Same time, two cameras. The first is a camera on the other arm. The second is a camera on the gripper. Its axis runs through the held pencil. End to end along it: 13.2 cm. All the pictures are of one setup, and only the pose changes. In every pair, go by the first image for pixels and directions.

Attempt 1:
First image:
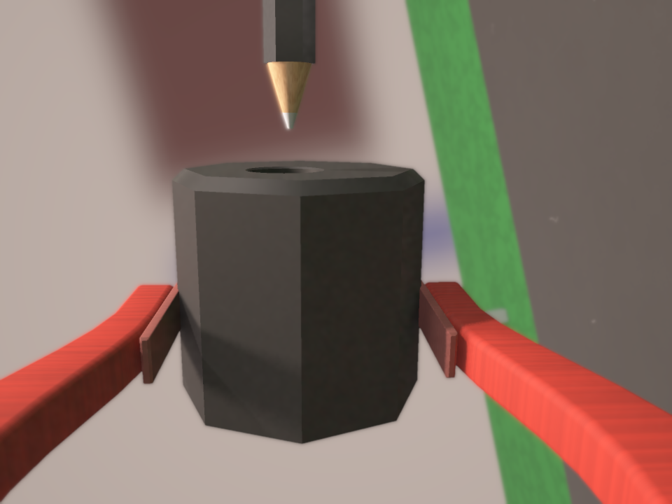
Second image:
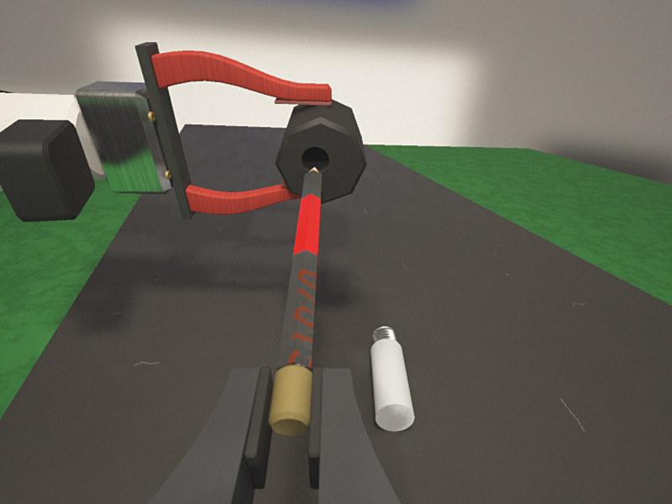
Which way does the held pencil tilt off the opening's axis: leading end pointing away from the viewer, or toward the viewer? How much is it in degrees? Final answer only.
toward, 0.1°
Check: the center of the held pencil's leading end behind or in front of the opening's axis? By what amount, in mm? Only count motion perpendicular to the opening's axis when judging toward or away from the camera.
in front, 0.1 mm
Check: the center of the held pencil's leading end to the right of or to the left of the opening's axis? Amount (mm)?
right, 1.1 mm
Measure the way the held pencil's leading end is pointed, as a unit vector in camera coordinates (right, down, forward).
[-0.01, 0.98, 0.22]

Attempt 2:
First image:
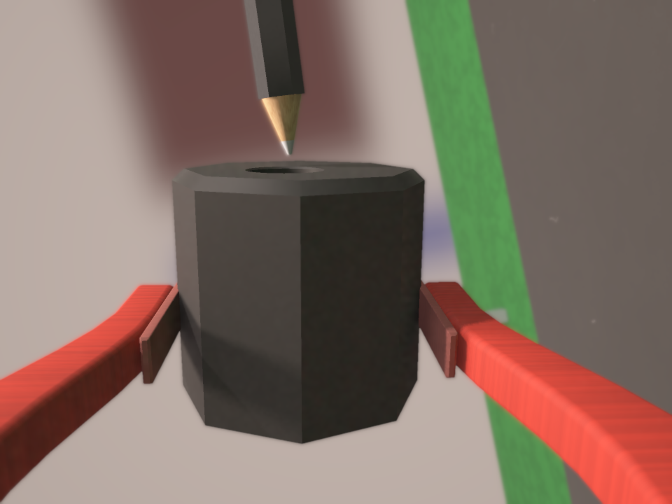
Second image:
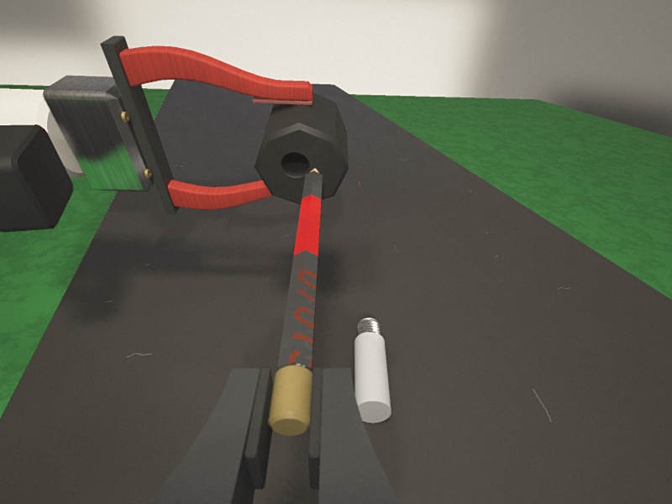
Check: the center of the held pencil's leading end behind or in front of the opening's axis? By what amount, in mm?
behind, 10.1 mm
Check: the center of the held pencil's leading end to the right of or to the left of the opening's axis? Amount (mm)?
right, 1.0 mm
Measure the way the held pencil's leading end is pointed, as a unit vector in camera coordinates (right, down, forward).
[0.12, 0.97, 0.22]

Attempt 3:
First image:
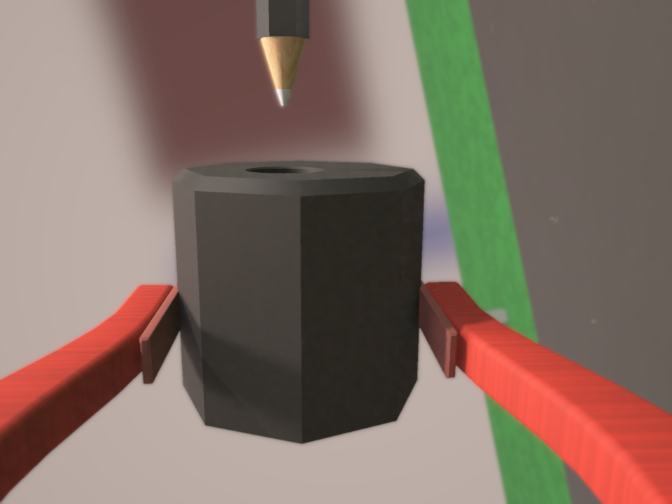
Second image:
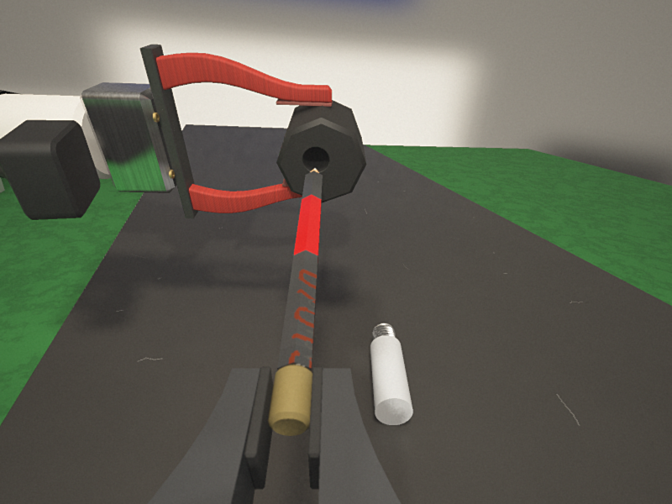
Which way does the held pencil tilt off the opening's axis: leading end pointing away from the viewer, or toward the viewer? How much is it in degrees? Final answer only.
0.0°
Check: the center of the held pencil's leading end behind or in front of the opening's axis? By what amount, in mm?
0.0 mm
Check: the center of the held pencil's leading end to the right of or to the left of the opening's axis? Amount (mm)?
0.0 mm
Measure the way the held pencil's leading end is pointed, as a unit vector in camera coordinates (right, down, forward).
[-0.01, 0.98, 0.22]

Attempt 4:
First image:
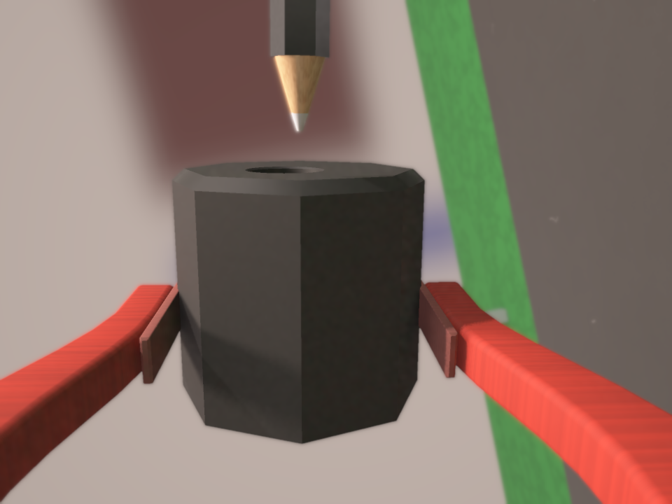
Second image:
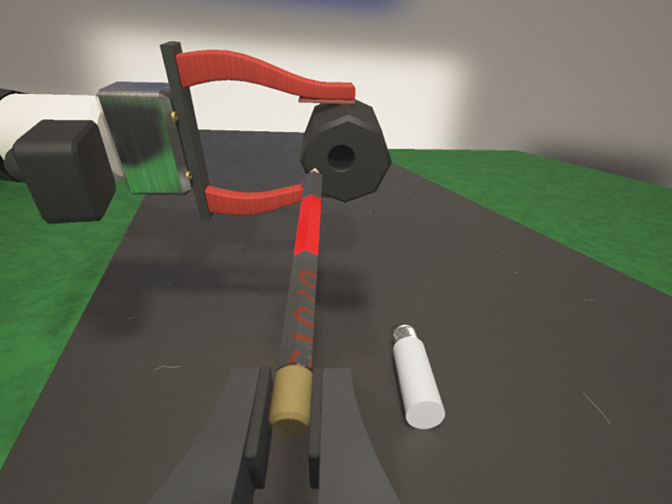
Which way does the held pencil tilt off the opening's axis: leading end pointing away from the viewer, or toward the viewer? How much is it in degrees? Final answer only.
away, 1.6°
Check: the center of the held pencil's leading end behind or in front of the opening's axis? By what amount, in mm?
in front, 13.7 mm
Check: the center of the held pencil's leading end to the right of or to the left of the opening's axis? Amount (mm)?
right, 2.7 mm
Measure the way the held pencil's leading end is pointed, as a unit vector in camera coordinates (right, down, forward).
[-0.02, 0.97, 0.24]

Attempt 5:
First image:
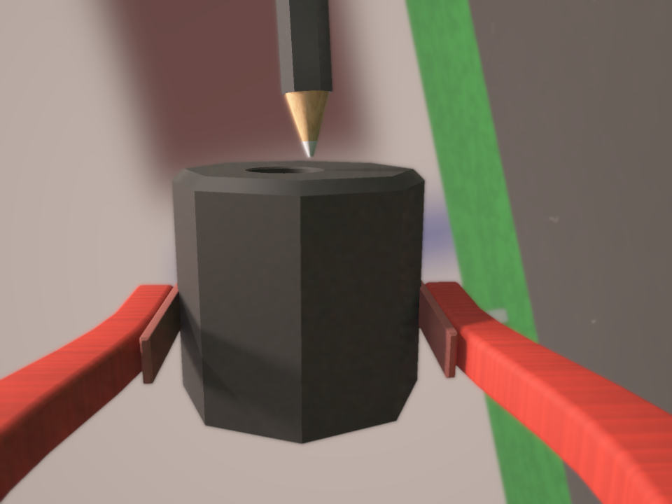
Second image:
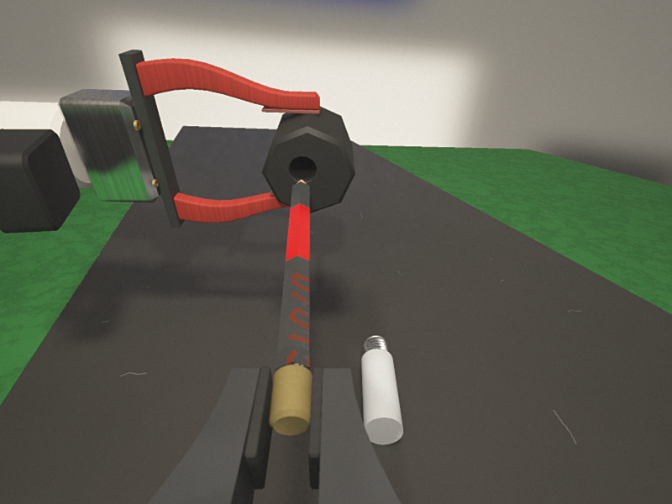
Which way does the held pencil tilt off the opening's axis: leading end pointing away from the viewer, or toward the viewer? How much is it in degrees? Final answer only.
toward, 3.2°
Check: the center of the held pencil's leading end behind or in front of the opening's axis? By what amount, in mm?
in front, 0.7 mm
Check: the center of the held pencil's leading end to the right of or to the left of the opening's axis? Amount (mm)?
right, 4.9 mm
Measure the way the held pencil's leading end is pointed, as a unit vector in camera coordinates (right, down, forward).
[0.05, 0.98, 0.17]

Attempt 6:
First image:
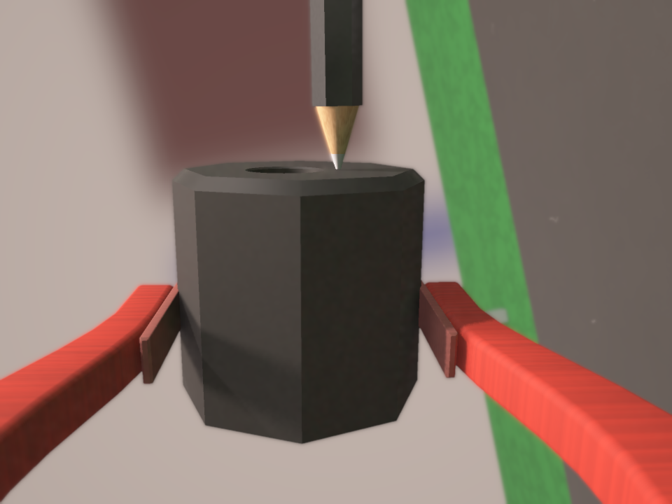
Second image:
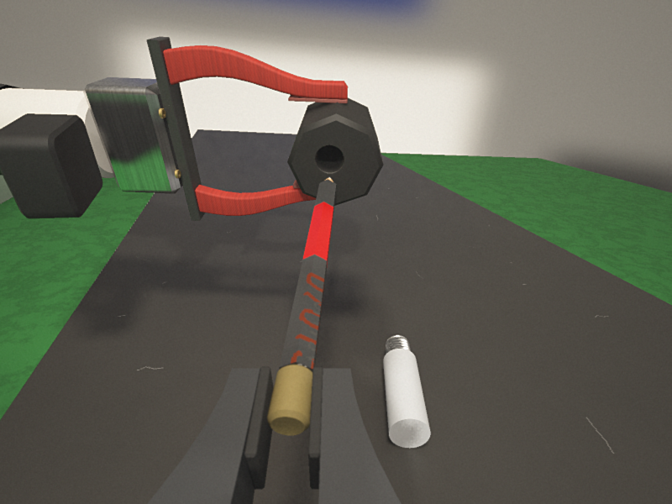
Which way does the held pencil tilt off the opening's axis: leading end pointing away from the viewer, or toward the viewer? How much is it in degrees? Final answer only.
away, 1.7°
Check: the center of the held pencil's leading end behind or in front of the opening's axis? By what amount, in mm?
behind, 0.2 mm
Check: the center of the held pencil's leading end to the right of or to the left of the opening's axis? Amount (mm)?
right, 10.1 mm
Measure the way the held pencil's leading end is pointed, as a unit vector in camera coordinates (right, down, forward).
[0.01, 0.97, 0.25]
